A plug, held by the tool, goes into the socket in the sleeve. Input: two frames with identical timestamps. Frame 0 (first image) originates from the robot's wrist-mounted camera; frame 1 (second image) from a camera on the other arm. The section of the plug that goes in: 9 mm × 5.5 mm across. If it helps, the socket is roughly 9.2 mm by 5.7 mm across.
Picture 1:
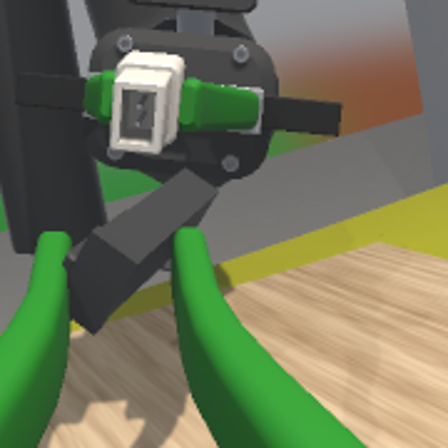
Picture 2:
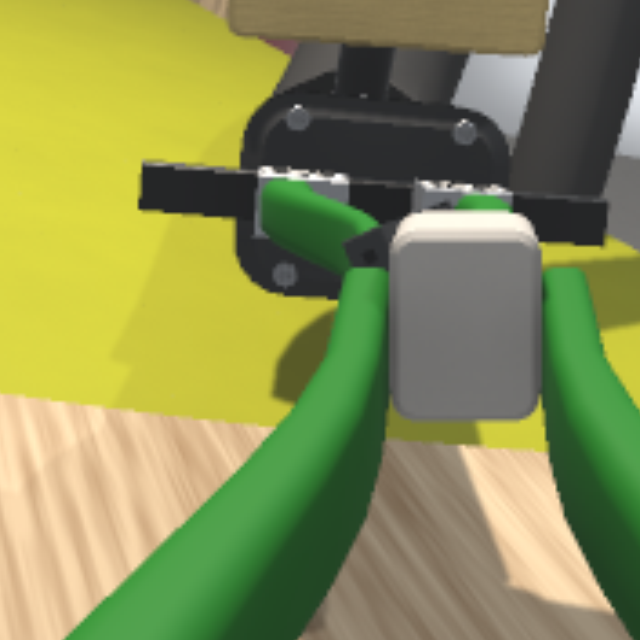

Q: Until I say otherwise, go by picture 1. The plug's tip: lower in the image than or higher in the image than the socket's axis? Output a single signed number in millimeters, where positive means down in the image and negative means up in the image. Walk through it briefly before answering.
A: Tip at [187, 205], socket at [137, 117]
Gap along the axis ≈ 31.1 mm
Pushed straight in, it lands at [199, 151]
Its miss has a component of 31.8 px down in the image
Scale that way ≈ 5.84 px/mm
Offset = 31.8 / 5.84 = 5.4 mm
Final answer: 5.4

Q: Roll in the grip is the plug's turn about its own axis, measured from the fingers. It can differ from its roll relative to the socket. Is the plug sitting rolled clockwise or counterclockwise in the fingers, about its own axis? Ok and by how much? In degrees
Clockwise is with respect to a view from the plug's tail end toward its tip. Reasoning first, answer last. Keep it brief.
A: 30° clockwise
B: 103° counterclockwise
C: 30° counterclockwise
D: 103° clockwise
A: Across its tip, its midline runs from [170, 193] to [203, 216]
Square in the fingers, that would run from [168, 203] to [206, 207]
So it's rolled about 30° clockwise
Final answer: A

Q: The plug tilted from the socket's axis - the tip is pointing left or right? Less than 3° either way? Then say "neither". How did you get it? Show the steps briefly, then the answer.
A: Tip at [187, 205]
20 mm back along its center line: [129, 254]
If it were straight, that would be at [175, 256]
The difference has a component of 47.2 px left
At about 8.69 px/mm, that's 47.2 / 8.69 = 5.4 mm
Its tail end leans asin(5.4 / 20) = 16° that way, so its tip points right
Final answer: Right

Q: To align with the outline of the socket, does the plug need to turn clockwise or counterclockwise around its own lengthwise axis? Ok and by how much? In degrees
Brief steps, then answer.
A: Across its tip, its midline runs from [170, 193] to [203, 216]
Matched to the socket, that would run from [168, 201] to [206, 208]
So it's rolled about 25° clockwise
Final answer: Counterclockwise, 25°
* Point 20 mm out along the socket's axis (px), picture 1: [121, 144]
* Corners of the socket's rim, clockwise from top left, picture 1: [122, 88], [156, 91], [152, 145], [118, 142]
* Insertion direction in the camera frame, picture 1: [0.13, -0.22, 0.97]
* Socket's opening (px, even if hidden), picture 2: [465, 273]
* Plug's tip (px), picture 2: [374, 268]
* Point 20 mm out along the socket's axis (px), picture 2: [465, 243]
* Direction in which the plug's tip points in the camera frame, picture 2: [-0.27, 0.00, -0.96]
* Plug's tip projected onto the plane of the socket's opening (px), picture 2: [353, 320]
